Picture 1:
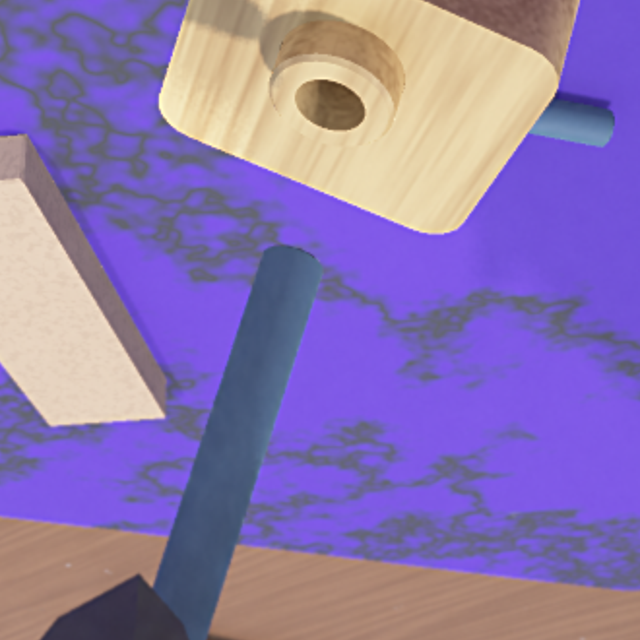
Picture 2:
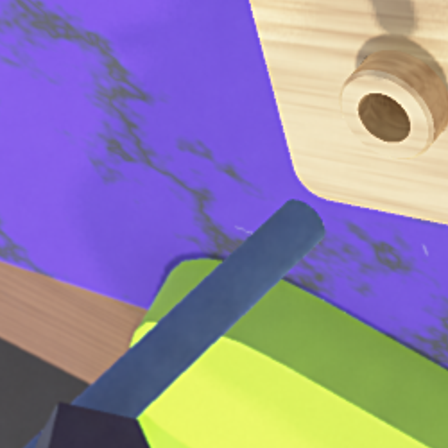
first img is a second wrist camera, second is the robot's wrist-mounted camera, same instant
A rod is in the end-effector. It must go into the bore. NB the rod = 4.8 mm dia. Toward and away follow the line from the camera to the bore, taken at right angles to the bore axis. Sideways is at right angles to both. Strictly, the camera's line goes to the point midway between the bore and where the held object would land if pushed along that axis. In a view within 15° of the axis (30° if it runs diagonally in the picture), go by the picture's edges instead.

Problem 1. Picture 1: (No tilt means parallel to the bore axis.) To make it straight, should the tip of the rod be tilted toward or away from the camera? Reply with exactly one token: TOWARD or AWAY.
AWAY
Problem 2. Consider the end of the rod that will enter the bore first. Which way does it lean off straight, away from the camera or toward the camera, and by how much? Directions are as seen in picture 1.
Toward the camera, 7°
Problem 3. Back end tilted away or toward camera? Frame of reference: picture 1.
away
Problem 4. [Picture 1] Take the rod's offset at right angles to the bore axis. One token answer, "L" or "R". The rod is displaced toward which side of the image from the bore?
R
